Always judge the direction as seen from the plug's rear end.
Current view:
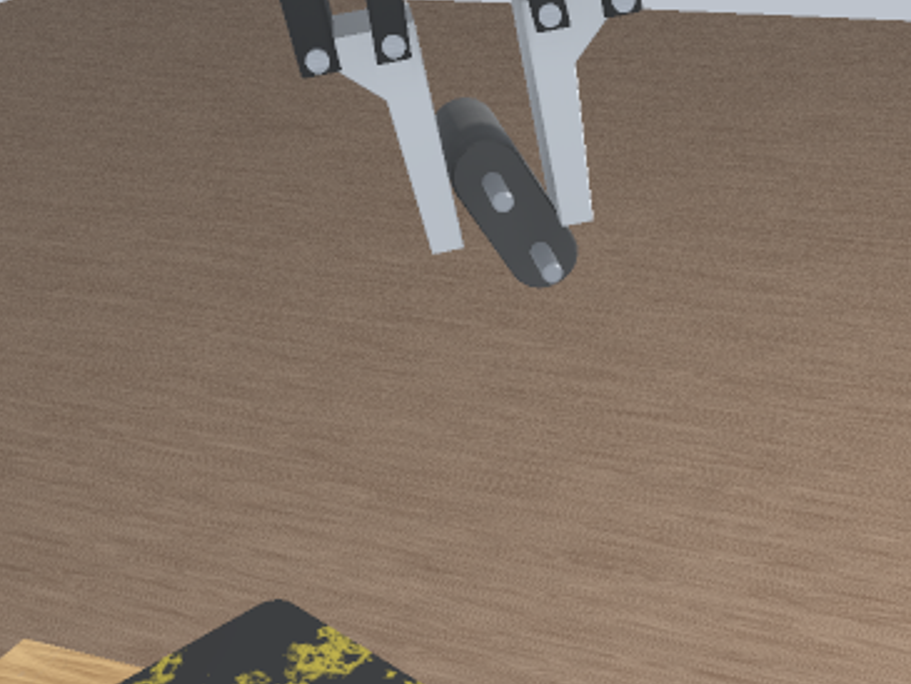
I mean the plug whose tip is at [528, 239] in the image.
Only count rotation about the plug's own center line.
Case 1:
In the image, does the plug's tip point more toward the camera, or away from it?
toward
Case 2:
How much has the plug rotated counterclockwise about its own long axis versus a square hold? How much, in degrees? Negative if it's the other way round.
-22
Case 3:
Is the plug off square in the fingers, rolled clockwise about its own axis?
yes
